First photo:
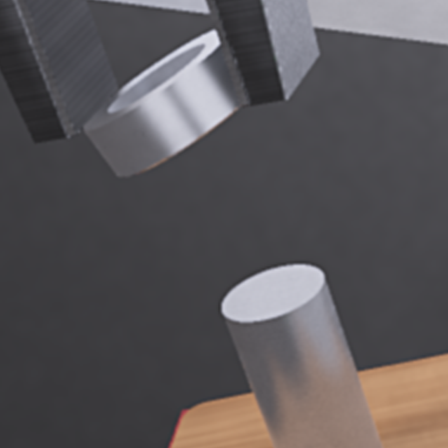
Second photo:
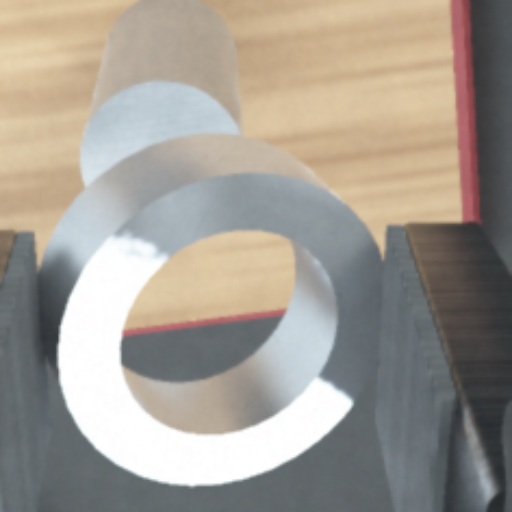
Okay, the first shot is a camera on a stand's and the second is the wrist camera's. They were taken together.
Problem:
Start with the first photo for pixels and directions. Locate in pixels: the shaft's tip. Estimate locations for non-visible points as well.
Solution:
[273, 292]

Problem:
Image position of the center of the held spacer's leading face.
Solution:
[191, 125]

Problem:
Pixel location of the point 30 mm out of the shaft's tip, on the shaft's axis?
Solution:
[219, 144]

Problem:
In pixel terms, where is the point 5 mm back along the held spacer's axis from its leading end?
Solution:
[174, 101]

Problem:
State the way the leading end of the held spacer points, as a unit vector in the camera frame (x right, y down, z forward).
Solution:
[0.53, 0.79, 0.32]

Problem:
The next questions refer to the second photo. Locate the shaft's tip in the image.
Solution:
[162, 162]

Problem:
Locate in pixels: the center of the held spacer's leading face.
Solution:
[195, 288]

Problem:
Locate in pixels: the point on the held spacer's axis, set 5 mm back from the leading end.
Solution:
[212, 312]

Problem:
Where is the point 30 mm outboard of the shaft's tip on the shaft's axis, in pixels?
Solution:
[154, 269]

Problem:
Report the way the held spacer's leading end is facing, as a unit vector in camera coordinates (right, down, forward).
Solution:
[-0.33, -0.47, 0.82]

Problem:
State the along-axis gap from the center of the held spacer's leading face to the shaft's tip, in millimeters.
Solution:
34 mm

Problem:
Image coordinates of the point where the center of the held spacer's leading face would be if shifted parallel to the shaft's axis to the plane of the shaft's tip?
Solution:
[196, 162]

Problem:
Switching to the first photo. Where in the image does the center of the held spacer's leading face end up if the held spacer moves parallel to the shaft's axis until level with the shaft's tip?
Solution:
[253, 295]

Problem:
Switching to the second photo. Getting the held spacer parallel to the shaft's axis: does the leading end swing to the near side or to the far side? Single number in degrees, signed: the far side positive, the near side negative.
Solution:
1

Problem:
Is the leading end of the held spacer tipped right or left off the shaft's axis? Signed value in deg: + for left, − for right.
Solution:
18

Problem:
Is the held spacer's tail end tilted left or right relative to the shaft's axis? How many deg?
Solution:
right, 18°

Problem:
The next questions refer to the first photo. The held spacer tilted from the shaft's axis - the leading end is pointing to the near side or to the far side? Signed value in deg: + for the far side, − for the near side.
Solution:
-10

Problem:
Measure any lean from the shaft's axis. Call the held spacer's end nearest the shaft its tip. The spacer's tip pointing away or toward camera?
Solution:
toward

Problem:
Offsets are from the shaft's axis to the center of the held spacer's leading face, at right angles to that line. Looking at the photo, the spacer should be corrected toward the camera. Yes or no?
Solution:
Yes

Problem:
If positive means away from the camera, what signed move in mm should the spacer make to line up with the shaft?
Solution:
-2 mm

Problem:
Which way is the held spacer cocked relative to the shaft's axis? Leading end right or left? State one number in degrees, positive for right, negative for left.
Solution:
16

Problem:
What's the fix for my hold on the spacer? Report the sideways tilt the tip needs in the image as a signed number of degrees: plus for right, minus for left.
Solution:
-16°
